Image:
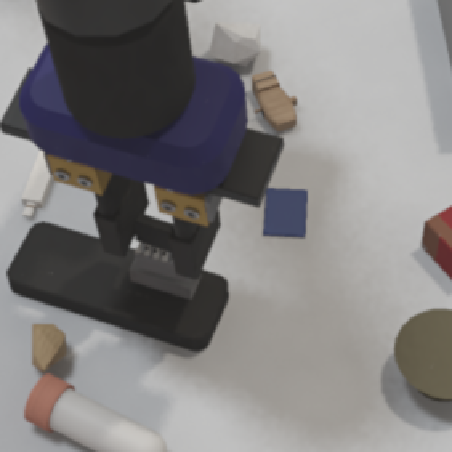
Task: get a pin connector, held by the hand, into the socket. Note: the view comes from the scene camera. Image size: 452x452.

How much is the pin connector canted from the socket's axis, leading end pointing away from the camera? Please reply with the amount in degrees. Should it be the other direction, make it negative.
2
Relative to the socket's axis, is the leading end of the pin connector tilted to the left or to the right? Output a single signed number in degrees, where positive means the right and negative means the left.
-4
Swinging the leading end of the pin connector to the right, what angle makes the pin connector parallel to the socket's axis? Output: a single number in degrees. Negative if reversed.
4
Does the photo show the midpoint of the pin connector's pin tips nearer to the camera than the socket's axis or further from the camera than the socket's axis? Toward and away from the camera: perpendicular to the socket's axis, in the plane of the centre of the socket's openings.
Nearer
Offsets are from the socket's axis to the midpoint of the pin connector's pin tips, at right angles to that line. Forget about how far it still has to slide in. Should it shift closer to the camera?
No
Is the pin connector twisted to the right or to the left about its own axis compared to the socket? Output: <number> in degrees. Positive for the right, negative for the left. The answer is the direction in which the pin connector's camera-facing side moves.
0
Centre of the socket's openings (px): (163, 253)
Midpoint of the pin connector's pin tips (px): (160, 257)
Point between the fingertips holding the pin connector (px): (162, 237)
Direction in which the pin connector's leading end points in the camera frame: [-0.04, 0.62, 0.78]
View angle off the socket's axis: 34°
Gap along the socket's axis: 0.0009 m
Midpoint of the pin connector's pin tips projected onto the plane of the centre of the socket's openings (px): (160, 258)
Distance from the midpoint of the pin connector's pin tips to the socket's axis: 0.0025 m
